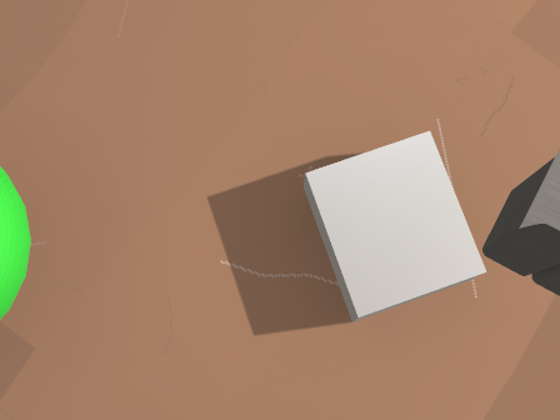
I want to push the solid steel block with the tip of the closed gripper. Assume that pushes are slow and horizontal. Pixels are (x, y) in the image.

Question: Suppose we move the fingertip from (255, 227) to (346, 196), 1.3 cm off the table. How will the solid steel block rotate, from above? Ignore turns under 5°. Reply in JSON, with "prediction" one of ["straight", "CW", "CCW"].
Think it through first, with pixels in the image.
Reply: In the image, it goes mostly right.
The center of mass is at (390, 227).
The push's line passes above the center of mass.
Pushing right, above the center of mass, turns it clockwise.
Answer: {"prediction": "CW"}
